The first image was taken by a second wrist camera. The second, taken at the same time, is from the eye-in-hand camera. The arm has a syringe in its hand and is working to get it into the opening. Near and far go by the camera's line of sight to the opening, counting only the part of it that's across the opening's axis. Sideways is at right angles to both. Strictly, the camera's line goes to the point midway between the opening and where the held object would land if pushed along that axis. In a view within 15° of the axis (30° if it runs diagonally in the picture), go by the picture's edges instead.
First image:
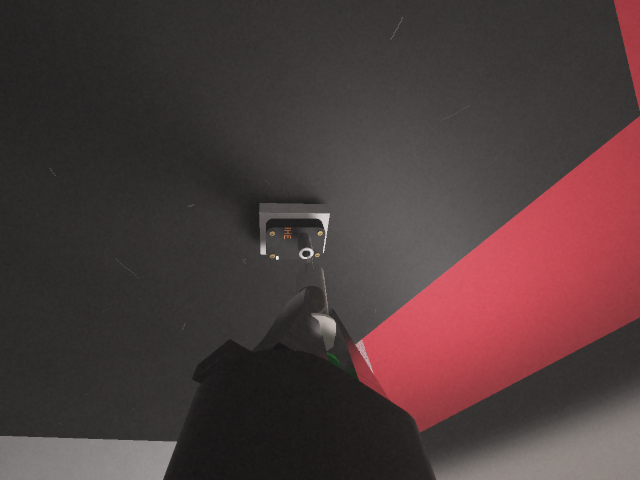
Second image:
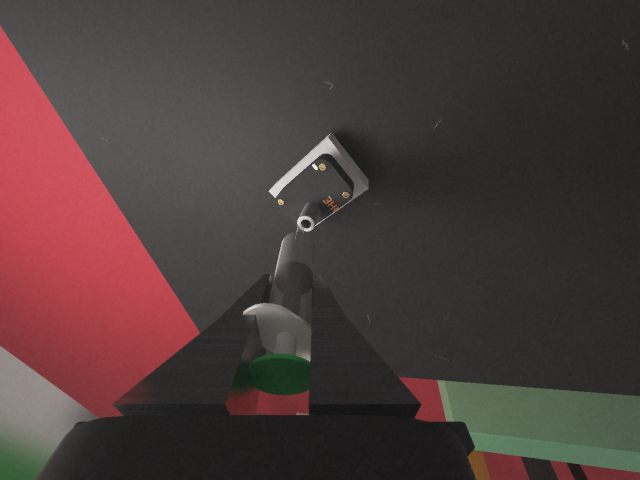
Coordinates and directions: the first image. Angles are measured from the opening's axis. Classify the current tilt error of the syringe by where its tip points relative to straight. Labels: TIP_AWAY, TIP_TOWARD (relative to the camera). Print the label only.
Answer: TIP_AWAY

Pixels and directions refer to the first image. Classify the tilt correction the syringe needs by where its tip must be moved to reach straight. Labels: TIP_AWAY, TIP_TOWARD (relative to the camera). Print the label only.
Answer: TIP_TOWARD

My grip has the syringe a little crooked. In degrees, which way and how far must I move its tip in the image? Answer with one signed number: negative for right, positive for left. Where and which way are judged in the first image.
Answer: 5°

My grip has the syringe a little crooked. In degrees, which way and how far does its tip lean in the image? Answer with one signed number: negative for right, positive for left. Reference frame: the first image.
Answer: -5°

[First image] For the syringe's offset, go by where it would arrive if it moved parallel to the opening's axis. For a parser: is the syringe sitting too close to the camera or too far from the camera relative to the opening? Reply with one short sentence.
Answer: It is too far from the camera.

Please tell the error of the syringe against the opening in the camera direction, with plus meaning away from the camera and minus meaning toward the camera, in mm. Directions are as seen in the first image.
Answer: +1.9 mm
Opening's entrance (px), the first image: [306, 253]
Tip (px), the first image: [309, 257]
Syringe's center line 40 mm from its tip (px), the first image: [310, 289]
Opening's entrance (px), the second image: [305, 224]
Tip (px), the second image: [300, 227]
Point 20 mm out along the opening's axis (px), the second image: [298, 240]
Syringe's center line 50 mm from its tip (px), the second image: [294, 278]
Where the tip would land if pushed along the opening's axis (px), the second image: [302, 224]
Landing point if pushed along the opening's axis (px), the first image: [308, 255]

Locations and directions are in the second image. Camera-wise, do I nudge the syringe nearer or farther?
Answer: nearer
